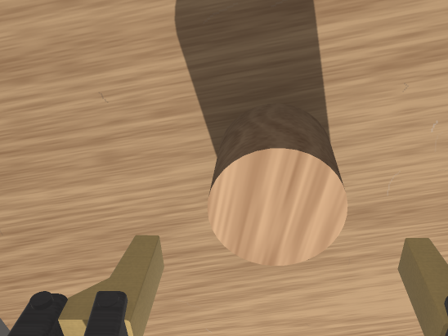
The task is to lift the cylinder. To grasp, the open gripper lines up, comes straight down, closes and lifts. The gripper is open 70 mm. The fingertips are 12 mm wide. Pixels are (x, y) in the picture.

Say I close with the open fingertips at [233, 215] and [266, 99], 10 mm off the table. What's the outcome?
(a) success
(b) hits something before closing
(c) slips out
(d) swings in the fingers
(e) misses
a
